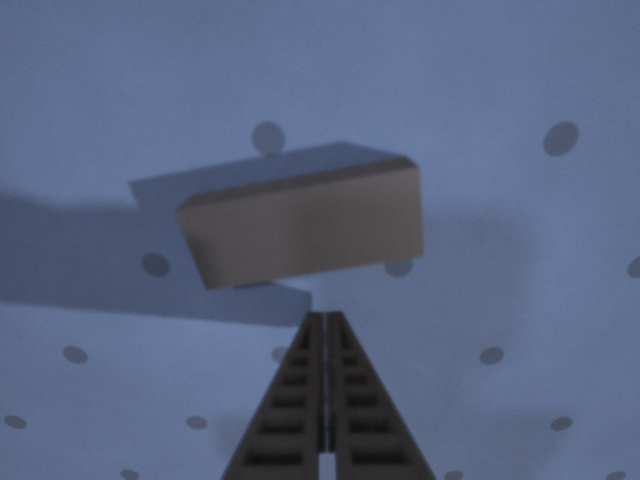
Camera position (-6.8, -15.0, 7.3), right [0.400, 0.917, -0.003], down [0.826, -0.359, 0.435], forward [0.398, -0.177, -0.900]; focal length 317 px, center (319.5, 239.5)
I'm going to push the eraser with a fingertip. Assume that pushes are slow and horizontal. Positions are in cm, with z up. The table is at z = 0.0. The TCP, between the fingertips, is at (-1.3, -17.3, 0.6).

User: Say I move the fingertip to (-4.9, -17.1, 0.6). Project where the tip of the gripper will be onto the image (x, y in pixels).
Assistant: (270, 215)

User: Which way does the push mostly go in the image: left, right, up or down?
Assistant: up

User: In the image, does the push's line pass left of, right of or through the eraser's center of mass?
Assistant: Left of it

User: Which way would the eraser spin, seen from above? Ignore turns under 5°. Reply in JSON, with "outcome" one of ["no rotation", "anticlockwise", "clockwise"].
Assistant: {"outcome": "clockwise"}
